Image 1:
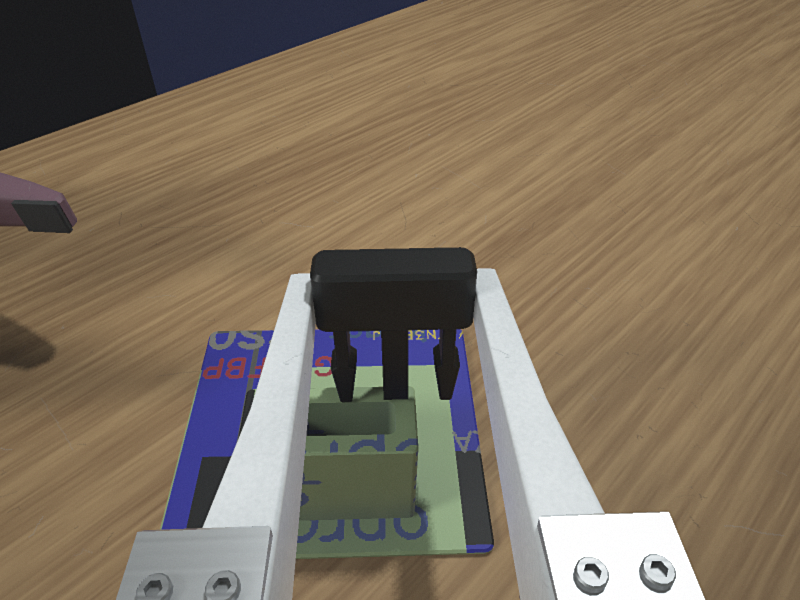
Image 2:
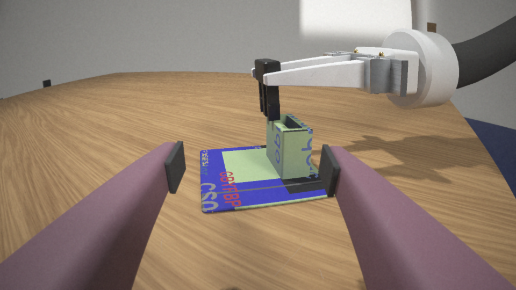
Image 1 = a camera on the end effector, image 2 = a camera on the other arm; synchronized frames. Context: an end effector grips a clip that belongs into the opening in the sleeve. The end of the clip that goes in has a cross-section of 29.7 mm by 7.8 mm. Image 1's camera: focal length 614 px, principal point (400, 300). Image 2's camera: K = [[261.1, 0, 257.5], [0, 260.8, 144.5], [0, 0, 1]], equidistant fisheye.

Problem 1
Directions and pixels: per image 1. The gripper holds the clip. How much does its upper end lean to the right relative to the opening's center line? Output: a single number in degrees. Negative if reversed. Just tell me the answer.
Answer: -1
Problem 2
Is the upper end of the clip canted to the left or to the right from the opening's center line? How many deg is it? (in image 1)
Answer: left, 1°
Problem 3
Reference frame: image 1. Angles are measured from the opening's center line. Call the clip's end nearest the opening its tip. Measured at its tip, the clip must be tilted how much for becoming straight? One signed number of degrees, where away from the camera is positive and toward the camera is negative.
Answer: +4°
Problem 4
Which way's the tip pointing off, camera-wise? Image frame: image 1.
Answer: Toward the camera.
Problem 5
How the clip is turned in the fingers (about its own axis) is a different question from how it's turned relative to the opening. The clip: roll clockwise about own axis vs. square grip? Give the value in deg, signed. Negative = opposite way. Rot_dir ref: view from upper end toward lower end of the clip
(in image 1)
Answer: +1
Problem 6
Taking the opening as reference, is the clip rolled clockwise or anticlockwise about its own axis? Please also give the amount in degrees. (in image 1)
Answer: clockwise, 1°
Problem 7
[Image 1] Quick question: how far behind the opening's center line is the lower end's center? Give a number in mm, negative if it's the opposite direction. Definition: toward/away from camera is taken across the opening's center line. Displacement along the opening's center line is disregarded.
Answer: +7.2
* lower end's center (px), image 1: (395, 388)
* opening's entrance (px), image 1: (329, 418)
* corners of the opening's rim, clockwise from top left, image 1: (264, 404), (395, 401), (396, 434), (259, 437)
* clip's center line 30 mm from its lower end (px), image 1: (394, 293)
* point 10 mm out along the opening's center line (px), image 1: (326, 392)
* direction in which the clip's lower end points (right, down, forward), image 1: [0.01, 0.77, 0.64]
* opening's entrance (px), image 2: (287, 121)
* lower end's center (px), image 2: (269, 115)
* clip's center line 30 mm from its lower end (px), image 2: (267, 72)
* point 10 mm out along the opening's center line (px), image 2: (288, 106)
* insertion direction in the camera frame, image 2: [0.00, 0.93, 0.36]
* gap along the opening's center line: 0.6 mm
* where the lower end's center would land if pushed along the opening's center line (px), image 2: (269, 116)
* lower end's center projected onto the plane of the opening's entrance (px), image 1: (395, 390)
